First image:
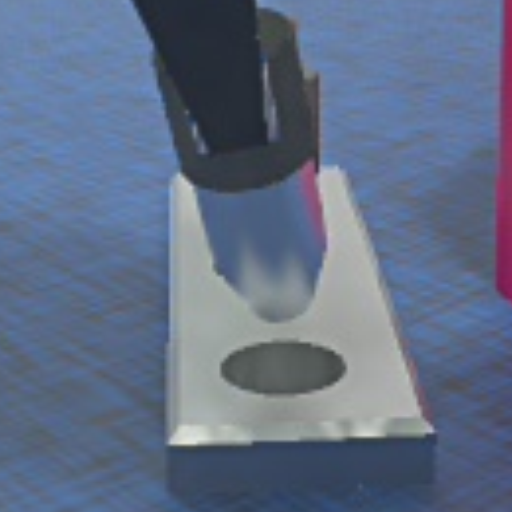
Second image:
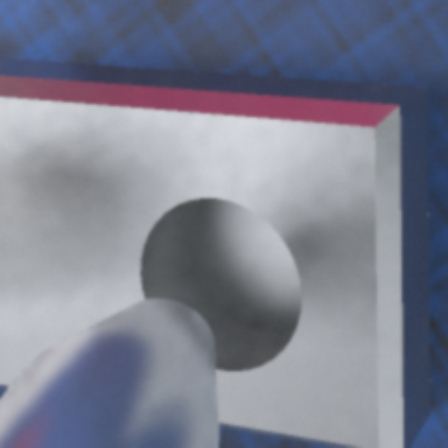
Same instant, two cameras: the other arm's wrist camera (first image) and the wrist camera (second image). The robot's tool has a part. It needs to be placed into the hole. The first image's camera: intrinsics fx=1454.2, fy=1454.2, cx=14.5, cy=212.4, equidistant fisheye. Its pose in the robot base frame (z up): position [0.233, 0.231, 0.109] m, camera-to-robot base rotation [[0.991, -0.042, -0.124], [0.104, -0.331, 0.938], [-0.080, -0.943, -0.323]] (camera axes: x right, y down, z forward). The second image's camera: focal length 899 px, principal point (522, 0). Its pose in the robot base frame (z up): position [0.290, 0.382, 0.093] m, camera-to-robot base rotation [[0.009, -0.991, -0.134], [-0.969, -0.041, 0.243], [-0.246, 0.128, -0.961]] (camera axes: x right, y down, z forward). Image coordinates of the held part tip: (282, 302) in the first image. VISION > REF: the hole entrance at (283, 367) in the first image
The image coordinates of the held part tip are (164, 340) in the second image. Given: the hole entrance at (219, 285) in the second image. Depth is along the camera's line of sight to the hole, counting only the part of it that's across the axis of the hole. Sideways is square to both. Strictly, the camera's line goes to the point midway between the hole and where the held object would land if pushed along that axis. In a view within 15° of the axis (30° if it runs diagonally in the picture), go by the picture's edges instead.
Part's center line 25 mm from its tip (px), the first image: (251, 165)
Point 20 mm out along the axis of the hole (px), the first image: (281, 248)
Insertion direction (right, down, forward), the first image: [0.08, 0.94, 0.32]
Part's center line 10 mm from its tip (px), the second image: (118, 418)
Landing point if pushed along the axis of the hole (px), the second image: (231, 288)
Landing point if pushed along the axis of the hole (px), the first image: (282, 371)
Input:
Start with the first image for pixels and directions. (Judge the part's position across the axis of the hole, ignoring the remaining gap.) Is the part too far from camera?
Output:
No
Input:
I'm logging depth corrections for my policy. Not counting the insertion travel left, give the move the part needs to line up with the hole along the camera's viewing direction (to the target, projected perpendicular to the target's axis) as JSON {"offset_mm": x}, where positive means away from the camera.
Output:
{"offset_mm": 1.5}
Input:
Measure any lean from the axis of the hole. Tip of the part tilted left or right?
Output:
Right
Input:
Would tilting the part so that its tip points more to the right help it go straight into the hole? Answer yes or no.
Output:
no
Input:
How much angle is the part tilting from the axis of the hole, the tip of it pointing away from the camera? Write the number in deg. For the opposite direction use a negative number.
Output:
14
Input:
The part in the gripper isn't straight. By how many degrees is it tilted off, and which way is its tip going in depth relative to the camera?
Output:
14°, tip away from the camera
